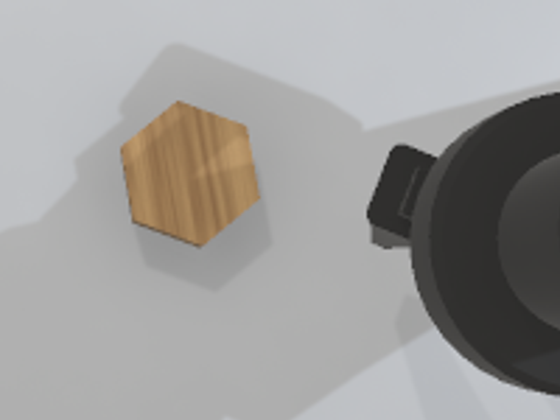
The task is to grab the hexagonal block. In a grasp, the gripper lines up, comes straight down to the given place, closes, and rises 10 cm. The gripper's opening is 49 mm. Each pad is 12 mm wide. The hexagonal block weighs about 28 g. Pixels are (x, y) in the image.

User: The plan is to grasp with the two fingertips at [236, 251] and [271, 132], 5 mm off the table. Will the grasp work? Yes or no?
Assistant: No
